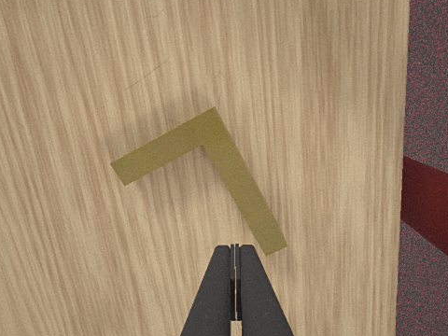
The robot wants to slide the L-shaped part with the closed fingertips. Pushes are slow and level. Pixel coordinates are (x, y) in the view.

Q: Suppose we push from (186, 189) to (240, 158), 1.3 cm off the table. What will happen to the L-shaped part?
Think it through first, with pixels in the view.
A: In the view, it goes mostly right.
The center of mass is at (212, 172).
The push's line passes through the center of mass.
Pushing right, through the center of mass, slides it with almost no turn.
Answer: It slides along with almost no turn.
